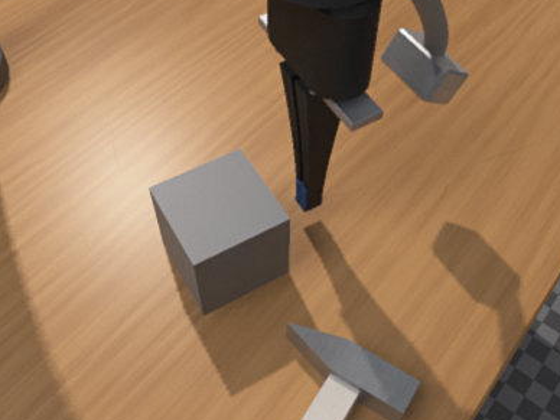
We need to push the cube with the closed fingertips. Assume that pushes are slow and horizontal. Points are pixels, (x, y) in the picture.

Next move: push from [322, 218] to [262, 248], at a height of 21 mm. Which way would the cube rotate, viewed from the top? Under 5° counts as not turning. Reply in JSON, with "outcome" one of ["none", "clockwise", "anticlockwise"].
{"outcome": "clockwise"}
